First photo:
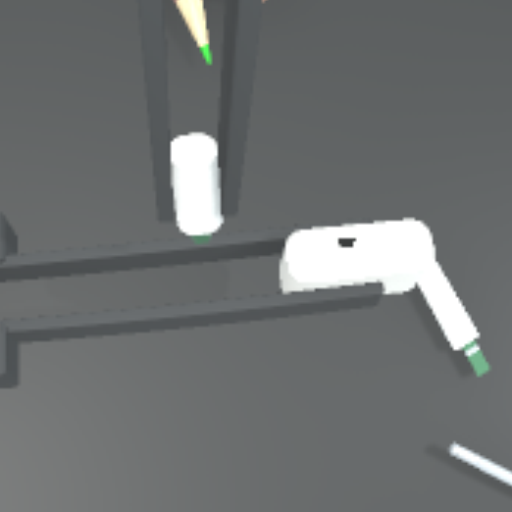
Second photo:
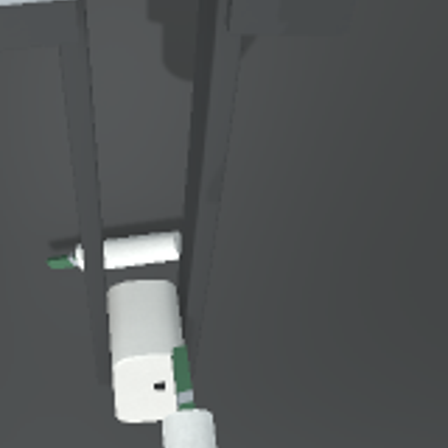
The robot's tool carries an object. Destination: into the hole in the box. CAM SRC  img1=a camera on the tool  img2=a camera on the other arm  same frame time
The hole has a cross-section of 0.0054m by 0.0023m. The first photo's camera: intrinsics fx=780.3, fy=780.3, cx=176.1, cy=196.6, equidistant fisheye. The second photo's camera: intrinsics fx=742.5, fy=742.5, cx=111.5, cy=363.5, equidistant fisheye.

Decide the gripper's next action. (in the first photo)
Swing the object's rear end 3° right, pivoting on its tip. Shift the object 32.9 mm right and 12.0 mm away from the camera. Then guide it straight in.
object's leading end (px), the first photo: (201, 239)
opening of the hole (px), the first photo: (346, 242)
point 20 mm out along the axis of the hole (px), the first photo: (362, 207)
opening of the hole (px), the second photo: (159, 386)
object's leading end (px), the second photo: (178, 352)
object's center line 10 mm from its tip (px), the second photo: (186, 413)
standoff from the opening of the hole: 8.3 mm
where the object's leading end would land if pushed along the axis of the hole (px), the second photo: (172, 303)
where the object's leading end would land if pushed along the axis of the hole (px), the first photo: (201, 252)

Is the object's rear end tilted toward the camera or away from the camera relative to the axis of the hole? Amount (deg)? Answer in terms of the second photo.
toward, 3°
